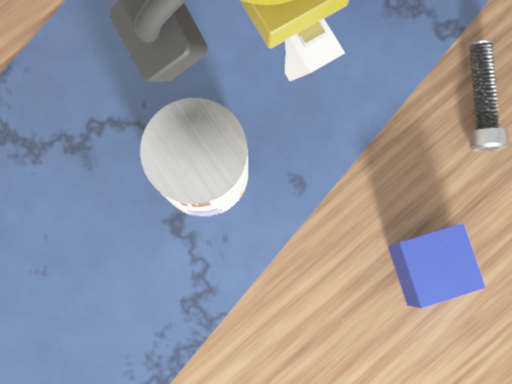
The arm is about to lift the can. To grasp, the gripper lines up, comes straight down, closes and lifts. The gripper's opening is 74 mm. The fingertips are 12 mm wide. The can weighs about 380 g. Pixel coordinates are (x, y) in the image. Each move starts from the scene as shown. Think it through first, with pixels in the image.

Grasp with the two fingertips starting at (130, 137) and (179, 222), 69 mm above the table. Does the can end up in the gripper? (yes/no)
Way in: clear.
The fingers overlap it by 41 mm from their tips.
They only catch its edge, so the first finger pushes it aside.
Answer: no

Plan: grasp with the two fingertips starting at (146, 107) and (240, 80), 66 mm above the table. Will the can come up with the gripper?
Way in: clear.
Between the pads: nothing. They close 7 mm to the side of it.
Answer: No.
